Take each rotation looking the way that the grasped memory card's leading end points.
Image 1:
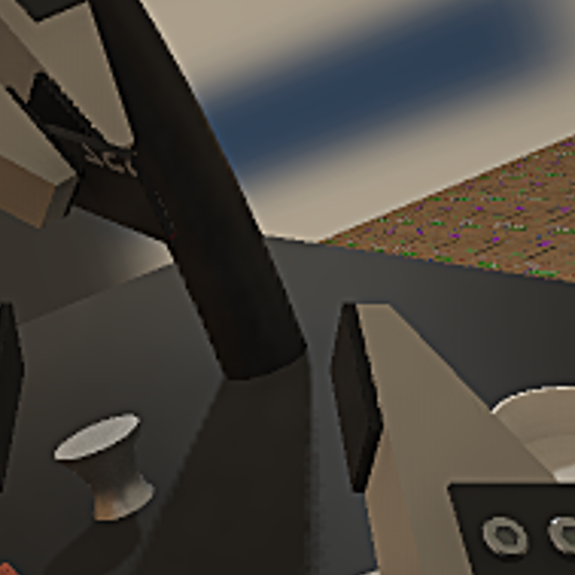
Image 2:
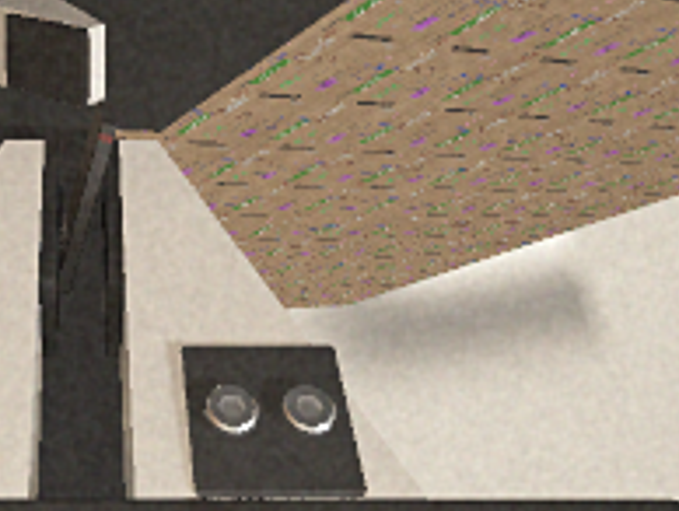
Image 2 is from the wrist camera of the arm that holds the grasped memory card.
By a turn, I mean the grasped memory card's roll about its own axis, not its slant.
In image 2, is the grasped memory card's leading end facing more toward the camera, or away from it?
away
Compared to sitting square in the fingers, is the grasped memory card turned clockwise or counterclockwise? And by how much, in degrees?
clockwise, 16°
